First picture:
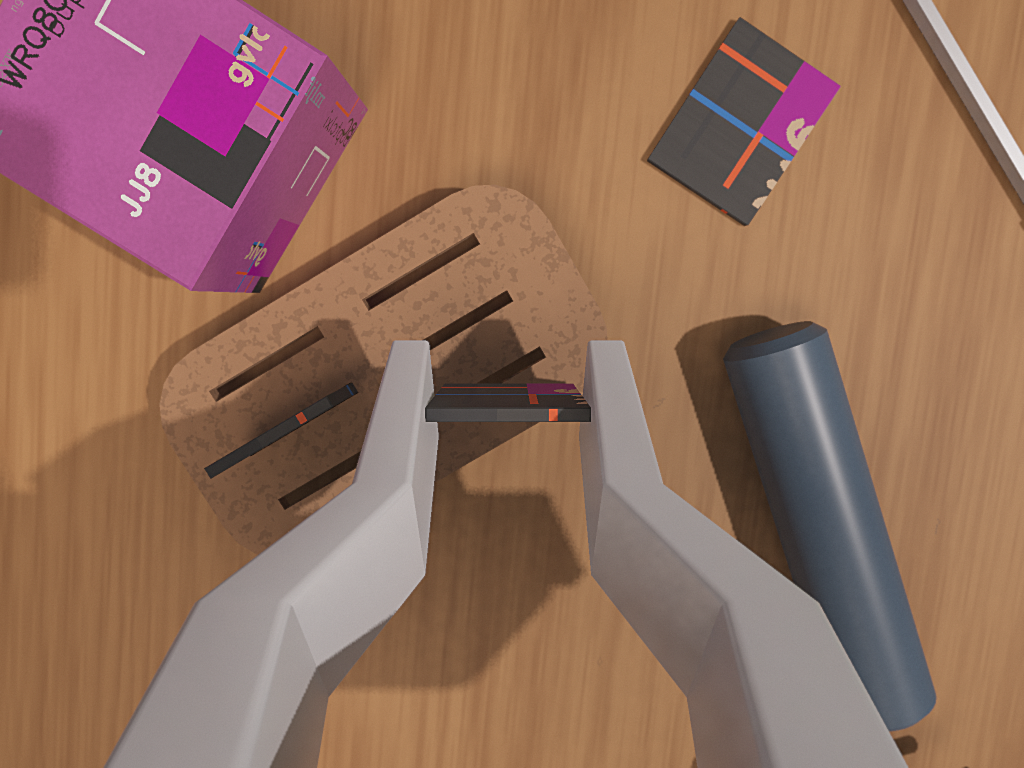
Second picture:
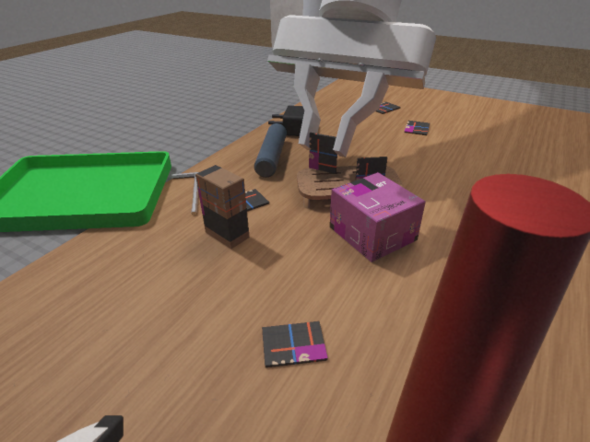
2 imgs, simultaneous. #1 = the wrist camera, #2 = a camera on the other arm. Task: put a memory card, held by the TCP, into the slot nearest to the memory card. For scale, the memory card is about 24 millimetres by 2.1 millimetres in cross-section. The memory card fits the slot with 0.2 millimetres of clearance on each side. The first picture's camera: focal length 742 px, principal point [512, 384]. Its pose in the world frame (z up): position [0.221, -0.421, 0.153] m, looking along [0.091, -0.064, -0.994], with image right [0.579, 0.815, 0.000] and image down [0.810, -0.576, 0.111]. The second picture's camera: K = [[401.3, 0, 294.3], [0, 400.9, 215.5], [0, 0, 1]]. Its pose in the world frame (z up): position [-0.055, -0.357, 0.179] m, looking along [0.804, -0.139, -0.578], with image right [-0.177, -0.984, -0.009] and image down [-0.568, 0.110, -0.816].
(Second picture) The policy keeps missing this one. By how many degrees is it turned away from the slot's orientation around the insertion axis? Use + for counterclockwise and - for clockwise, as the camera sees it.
-30°
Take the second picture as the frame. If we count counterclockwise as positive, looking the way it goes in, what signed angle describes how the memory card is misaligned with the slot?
-30°
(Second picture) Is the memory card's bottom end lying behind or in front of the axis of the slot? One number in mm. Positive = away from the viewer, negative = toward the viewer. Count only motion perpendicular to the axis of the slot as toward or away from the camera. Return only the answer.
2.1
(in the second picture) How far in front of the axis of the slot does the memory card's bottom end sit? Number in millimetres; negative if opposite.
-2.1
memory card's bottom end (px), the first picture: [508, 388]
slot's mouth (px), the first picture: [487, 384]
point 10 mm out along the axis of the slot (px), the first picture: [485, 390]
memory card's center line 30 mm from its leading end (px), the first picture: [508, 412]
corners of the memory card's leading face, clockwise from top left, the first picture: [444, 383], [573, 383], [572, 394], [444, 394]
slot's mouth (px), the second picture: [326, 173]
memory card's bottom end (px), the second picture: [322, 170]
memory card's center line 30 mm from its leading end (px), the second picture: [323, 137]
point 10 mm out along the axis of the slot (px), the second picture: [327, 163]
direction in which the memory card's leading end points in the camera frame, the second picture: [0.01, 0.82, 0.58]
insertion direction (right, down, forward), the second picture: [0.01, 0.82, 0.58]
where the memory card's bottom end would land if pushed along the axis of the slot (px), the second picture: [322, 172]
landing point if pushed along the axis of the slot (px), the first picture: [509, 387]
